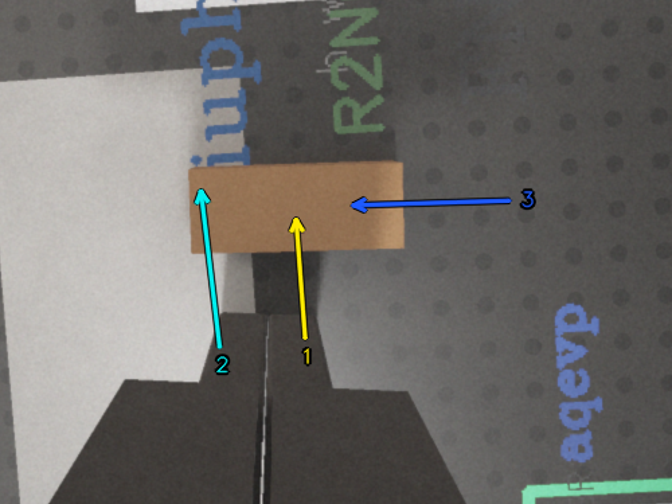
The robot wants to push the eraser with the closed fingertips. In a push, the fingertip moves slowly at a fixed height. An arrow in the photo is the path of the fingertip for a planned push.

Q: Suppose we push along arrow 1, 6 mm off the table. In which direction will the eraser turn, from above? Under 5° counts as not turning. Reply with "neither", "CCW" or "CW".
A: neither
